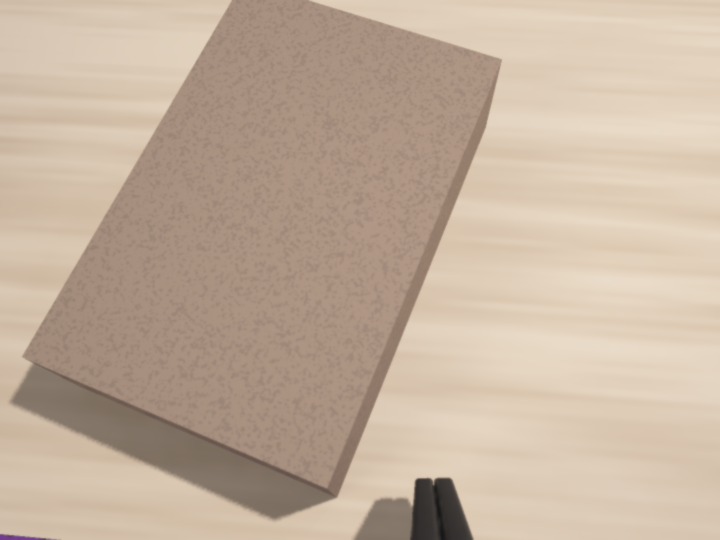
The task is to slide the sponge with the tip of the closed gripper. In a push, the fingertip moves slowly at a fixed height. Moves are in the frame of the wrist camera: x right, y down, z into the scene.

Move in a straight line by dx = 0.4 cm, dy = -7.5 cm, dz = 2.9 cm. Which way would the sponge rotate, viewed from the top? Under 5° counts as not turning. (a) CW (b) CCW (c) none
b
